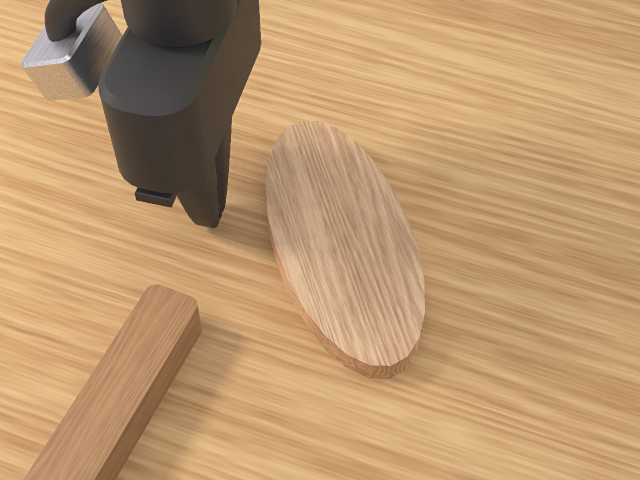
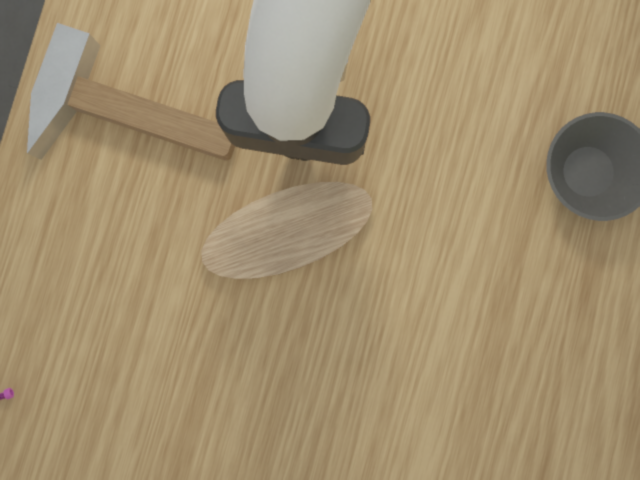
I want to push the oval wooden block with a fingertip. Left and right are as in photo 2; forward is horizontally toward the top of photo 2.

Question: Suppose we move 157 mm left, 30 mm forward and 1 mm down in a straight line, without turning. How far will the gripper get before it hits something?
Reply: About 43 mm
